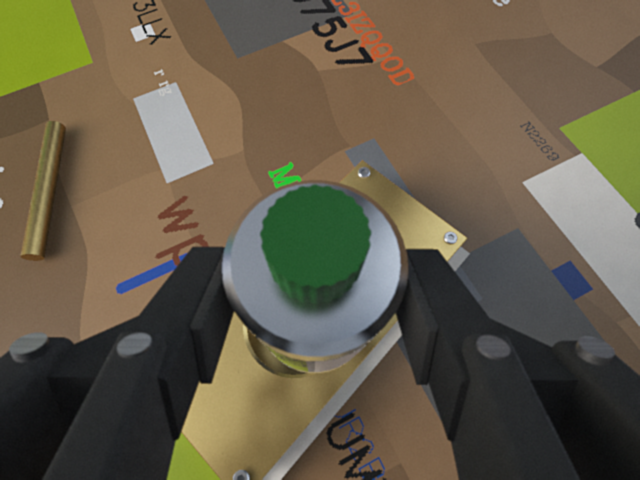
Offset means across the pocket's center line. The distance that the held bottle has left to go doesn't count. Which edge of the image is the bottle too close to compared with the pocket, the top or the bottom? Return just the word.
bottom
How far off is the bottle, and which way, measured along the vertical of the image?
1.9 mm toward the bottom
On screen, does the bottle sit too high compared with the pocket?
No
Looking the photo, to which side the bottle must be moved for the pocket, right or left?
Left
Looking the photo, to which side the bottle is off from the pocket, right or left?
Right
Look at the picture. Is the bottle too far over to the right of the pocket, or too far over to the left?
right
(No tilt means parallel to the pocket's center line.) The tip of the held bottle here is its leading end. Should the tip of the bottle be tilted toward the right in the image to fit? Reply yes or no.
yes
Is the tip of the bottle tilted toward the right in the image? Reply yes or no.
no
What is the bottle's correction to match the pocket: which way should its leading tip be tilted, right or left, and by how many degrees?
Right, 3 degrees
